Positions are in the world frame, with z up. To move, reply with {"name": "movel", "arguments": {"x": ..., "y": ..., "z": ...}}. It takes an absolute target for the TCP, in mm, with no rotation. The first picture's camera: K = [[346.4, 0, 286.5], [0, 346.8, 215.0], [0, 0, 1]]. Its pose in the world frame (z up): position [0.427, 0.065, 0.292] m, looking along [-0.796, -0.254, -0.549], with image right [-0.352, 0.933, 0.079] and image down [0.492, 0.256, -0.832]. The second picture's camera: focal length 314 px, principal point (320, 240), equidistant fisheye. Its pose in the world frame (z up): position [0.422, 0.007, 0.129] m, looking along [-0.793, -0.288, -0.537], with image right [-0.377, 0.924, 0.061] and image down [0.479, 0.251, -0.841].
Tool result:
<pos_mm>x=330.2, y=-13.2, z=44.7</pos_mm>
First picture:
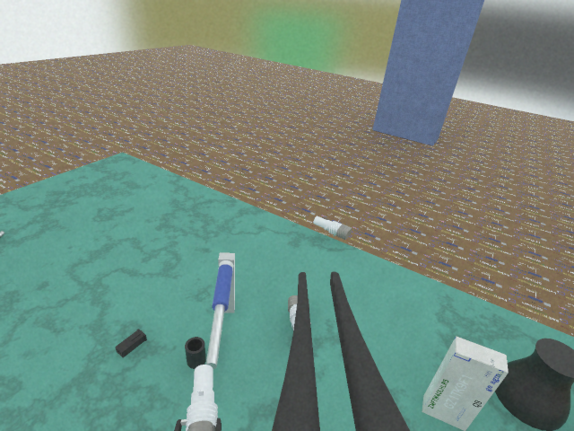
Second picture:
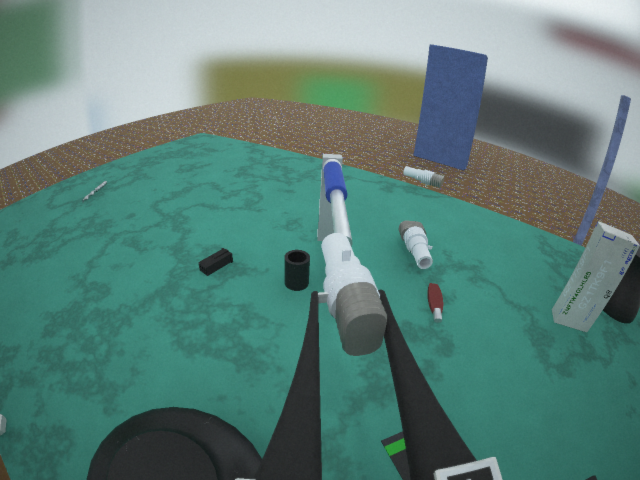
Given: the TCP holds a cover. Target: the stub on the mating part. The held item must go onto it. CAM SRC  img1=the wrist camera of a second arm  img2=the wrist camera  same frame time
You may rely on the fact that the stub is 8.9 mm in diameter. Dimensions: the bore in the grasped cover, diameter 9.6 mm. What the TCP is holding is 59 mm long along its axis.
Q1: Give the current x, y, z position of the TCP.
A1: x=330.2, y=-13.2, z=44.7
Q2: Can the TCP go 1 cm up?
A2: {"name": "movel", "arguments": {"x": 330.2, "y": -13.2, "z": 54.7}}
